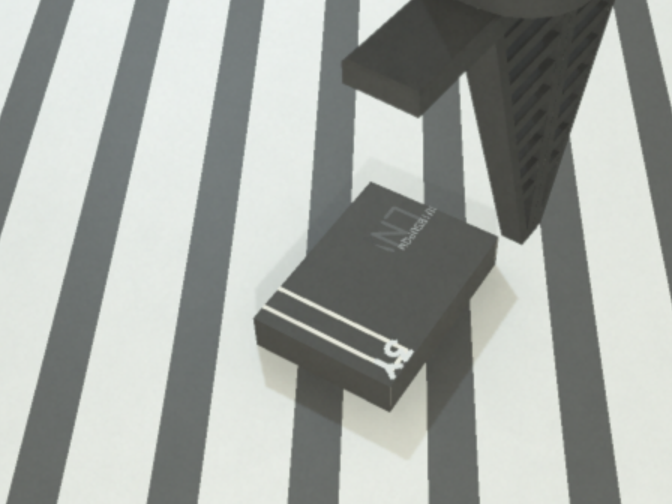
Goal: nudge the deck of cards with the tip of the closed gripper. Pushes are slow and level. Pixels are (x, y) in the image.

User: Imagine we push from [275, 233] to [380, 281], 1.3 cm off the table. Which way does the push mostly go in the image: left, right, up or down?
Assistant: right

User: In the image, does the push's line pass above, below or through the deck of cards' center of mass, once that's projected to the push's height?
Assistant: Through it

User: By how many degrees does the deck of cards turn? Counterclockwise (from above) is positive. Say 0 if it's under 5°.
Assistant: 0
